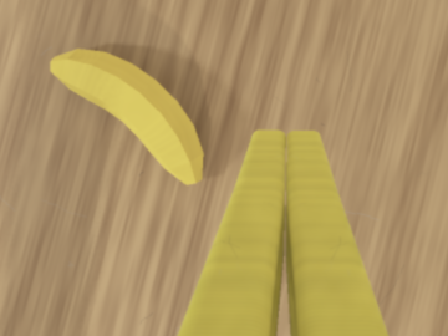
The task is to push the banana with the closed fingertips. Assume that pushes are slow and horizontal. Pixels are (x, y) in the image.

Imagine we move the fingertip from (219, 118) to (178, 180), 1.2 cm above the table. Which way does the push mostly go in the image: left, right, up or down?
down

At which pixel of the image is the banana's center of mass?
(135, 106)

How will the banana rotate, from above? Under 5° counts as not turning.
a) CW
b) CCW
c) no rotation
a
